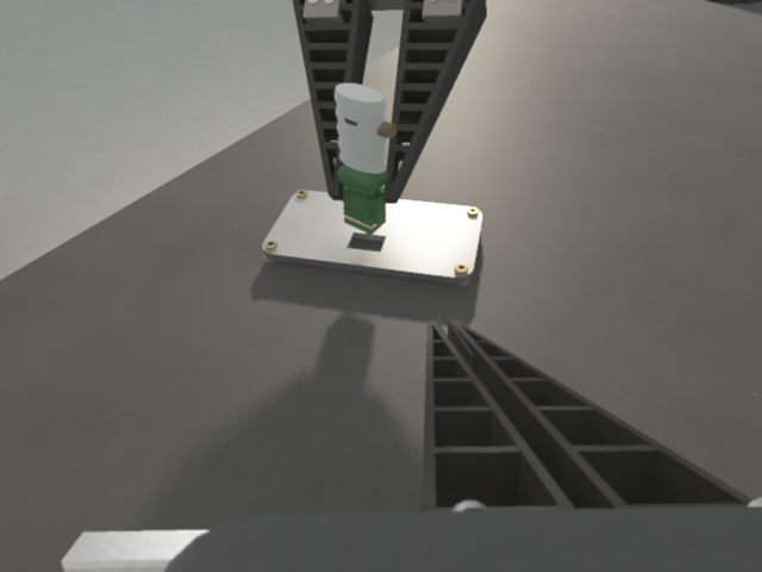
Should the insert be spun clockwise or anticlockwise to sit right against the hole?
anticlockwise

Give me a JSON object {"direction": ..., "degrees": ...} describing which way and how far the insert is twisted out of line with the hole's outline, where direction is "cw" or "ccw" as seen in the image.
{"direction": "cw", "degrees": 23}

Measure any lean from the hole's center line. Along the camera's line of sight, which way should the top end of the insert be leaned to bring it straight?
Away from the camera

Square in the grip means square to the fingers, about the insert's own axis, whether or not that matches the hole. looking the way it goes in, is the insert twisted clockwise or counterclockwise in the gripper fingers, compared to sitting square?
clockwise
